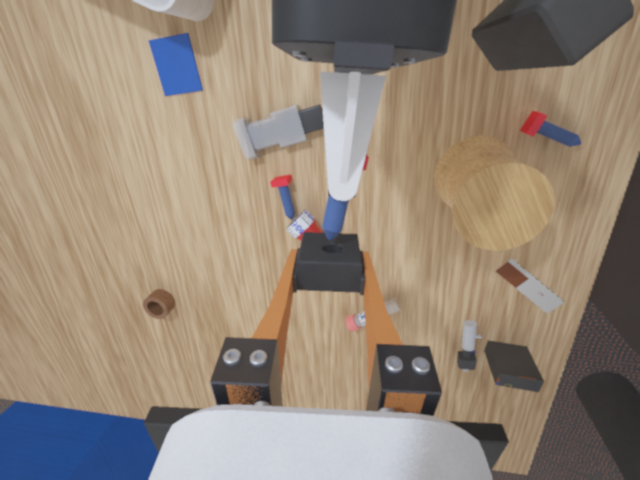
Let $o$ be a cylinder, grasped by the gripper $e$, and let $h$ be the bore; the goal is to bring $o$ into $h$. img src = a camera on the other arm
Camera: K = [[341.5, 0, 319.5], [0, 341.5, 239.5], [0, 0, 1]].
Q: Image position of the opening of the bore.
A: (332, 247)

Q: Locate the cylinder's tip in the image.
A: (329, 239)

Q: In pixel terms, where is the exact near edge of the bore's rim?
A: (332, 252)

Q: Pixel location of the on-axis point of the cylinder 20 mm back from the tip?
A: (337, 201)

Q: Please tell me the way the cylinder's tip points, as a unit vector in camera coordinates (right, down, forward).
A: [-0.18, 0.91, 0.38]

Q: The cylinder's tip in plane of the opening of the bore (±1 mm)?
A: No

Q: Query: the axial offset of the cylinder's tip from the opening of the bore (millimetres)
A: 5 mm

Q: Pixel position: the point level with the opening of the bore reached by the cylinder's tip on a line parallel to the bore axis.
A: (329, 247)

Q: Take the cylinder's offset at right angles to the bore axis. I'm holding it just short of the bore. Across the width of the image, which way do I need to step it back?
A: To the right.

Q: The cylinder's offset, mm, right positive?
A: -2 mm

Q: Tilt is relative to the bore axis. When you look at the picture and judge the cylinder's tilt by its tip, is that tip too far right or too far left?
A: The tip is too far left.

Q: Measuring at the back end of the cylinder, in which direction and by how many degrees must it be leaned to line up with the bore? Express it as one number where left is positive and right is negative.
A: +9°
